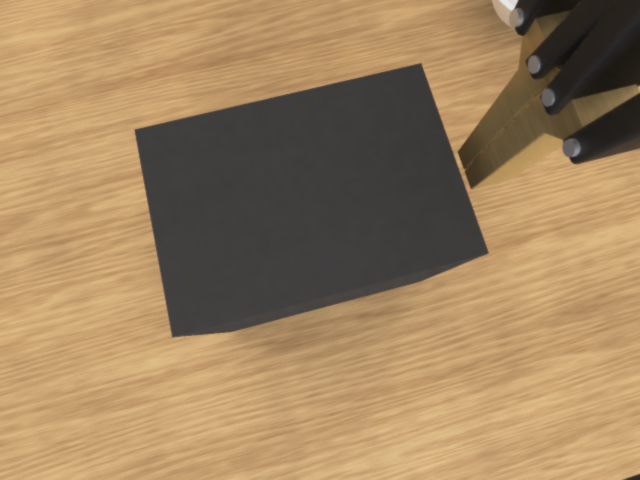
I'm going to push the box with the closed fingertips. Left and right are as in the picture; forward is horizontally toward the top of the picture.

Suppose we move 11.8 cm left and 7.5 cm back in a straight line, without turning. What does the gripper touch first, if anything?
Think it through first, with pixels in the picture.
Path of the gripper's tip: [484, 165] to [198, 344]
Height above the table: 6.9 cm to 6.9 cm
After 1.5 cm, a finger hits the box at [447, 141].
Answer: The box
